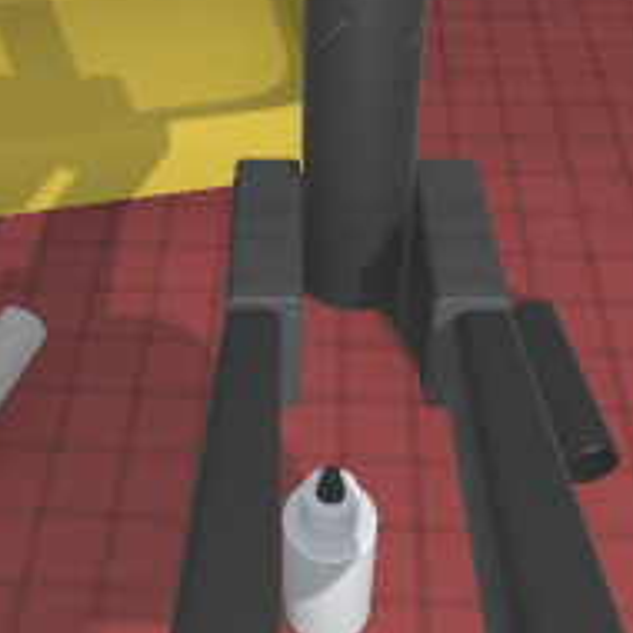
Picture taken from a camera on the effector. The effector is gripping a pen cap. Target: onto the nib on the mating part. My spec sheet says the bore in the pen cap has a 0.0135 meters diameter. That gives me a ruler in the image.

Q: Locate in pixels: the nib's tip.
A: [331, 473]
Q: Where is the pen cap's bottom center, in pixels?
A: [352, 280]
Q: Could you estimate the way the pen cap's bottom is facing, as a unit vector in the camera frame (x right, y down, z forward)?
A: [0.00, 0.86, 0.50]
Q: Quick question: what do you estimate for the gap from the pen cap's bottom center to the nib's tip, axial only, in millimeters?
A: 68.2 mm
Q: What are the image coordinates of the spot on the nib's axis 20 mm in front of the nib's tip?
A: [333, 412]
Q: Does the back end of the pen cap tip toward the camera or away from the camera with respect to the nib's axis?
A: away
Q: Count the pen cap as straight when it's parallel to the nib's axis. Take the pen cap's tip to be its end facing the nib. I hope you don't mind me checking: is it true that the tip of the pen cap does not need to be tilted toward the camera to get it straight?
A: Yes
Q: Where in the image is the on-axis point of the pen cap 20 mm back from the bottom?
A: [358, 158]
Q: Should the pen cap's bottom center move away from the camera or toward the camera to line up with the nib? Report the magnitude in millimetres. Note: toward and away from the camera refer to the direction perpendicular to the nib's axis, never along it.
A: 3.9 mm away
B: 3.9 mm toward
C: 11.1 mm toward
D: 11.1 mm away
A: D
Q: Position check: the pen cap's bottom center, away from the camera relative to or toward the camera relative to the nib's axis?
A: toward
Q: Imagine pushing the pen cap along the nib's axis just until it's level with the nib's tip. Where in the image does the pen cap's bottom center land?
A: [340, 525]
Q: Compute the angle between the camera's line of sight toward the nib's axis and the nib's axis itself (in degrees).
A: 32°
